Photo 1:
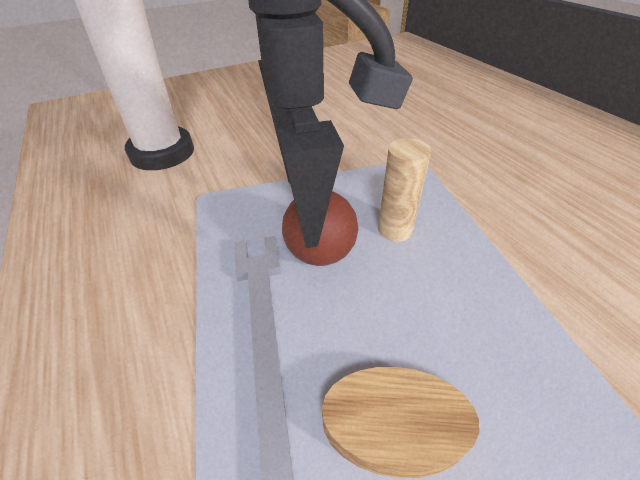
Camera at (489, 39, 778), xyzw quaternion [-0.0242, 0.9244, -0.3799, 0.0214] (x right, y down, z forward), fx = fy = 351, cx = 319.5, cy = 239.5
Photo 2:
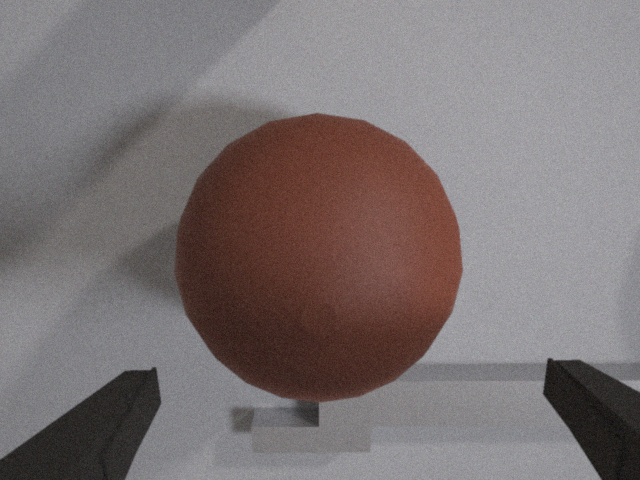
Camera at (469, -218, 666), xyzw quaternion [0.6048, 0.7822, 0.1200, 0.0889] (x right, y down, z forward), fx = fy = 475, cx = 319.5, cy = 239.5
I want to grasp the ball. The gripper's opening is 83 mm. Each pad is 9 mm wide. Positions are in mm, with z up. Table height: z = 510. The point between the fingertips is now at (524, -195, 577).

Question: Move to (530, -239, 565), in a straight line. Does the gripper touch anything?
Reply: Yes.

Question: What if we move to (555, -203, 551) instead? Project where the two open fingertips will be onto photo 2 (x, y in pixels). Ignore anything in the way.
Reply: (146, 416) and (437, 409)

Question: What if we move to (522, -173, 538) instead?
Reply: (278, 317) and (558, 311)

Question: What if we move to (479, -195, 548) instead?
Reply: (225, 164) and (559, 156)

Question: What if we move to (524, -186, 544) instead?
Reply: (230, 323) and (522, 316)

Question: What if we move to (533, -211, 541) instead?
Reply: (142, 326) and (426, 319)

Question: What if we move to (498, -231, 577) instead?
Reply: (0, 235) and (427, 224)

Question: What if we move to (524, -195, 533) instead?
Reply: (205, 299) and (477, 292)
